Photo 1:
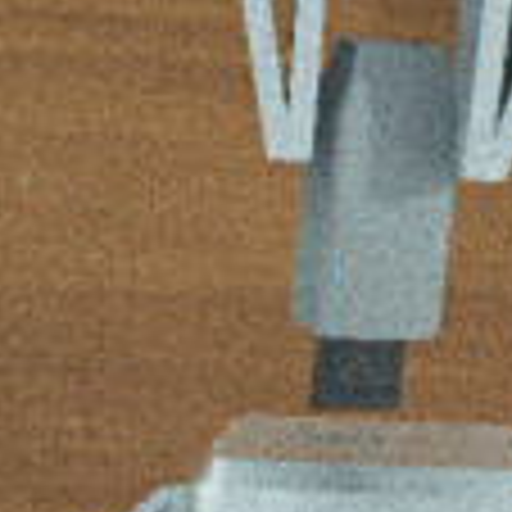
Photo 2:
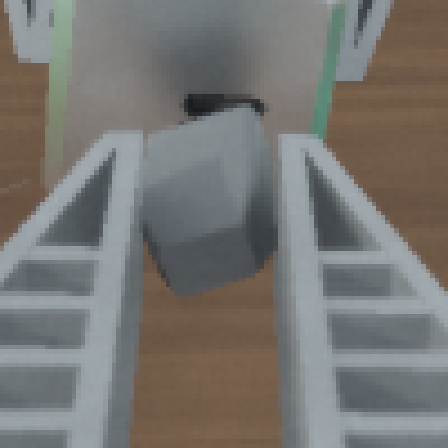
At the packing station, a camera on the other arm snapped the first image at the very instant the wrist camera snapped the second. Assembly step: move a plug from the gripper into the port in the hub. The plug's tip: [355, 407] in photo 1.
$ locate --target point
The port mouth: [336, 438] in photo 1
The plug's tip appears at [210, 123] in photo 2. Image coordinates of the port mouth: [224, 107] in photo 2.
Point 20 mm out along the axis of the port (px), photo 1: [344, 204]
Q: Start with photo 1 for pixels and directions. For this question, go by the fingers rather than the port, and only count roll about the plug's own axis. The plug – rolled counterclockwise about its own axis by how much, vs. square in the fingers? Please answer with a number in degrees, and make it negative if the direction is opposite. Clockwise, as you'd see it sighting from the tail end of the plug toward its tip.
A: 20
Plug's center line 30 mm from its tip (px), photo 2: [208, 259]
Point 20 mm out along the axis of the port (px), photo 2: [236, 216]
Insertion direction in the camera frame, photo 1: [-0.04, 0.98, 0.21]
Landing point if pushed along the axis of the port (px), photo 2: [209, 109]
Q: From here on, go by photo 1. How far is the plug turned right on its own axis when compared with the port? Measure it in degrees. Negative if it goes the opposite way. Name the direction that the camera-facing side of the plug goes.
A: 26
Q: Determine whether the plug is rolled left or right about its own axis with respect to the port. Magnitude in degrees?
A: Right, 26 deg
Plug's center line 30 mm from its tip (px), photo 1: [391, 49]
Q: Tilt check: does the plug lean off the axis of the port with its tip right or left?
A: Left
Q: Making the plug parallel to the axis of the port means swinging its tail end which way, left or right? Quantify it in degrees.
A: Left, 4 deg
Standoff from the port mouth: 2.8 mm
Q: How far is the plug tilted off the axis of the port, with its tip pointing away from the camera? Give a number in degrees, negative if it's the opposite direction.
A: 8
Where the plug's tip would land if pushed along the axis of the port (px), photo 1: [354, 438]
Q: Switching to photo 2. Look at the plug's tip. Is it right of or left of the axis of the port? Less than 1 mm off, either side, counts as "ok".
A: Left
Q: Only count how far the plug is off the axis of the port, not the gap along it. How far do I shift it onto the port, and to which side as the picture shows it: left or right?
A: 1.6 mm to the right
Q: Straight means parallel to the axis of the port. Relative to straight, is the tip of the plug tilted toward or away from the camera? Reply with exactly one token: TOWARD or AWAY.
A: AWAY
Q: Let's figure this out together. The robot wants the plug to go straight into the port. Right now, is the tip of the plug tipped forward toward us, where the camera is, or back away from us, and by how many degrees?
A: Back away from us, 9 degrees.
